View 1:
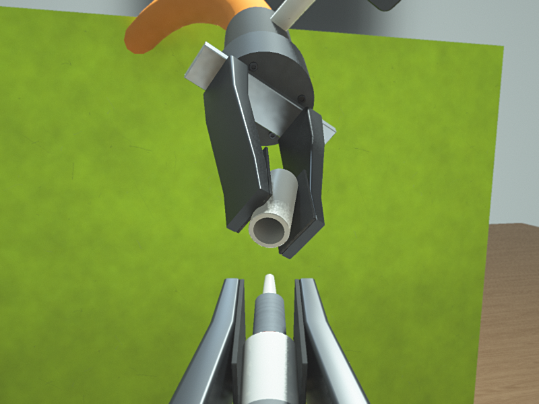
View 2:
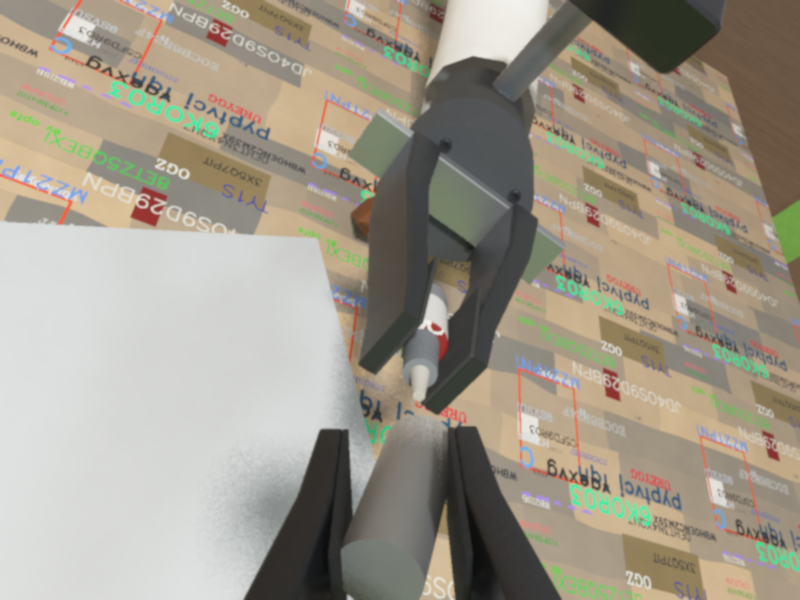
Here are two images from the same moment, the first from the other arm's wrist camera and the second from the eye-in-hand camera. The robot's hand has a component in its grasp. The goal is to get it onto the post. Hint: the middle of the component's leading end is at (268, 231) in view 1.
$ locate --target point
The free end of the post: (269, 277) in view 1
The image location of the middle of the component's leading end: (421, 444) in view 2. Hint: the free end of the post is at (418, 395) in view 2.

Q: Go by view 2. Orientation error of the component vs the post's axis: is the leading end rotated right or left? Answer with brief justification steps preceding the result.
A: Leading end at (421, 444)
30 mm back along its center line: (389, 543)
If it were straight, that would be at (418, 544)
The difference has a component of 28.8 px left
At about 5.67 px/mm, that's 28.8 / 5.67 = 5.1 mm
Its rear end leans asin(5.1 / 30) = 10° that way, so its leading end points right
Answer: right
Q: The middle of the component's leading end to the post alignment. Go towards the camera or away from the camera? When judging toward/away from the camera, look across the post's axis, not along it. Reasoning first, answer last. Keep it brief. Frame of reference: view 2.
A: View 2: leading end at (421, 444), post at (418, 395)
View 1: leading end at (268, 231), post at (269, 277)
Let g be the gap along the axis, d the offset away from view 2's camera, and s the offset to the right in view 2
s ≈ 1.2 mm
In view 2 it looks 10.4 mm out along the axis: 0.52 g + 0.86 d - 0.01 s = 10.4
In view 1 it looks 17.0 mm out along the axis: 0.71 g - 0.59 d + 0.4 s = 17.0
Solving: g = 22.2 mm, d = -1.3 mm
Answer: away
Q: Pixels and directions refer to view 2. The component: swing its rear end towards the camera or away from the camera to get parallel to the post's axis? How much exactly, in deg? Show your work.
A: Leading end at (421, 444)
30 mm back along its center line: (389, 543)
If it were straight, that would be at (418, 544)
The difference has a component of 1.5 px away from the camera
At about 4.42 px/mm, that's 1.5 / 4.42 = 0.3 mm
Its rear end leans asin(0.3 / 30) = 1° that way, so its leading end points towards the camera
Answer: 1° towards
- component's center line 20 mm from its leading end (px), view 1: (275, 204)
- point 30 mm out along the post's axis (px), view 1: (269, 222)
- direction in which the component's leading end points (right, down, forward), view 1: [-0.13, 0.49, -0.86]
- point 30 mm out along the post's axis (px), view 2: (415, 471)
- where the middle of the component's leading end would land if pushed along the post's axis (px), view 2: (423, 391)
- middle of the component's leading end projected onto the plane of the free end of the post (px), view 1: (268, 273)
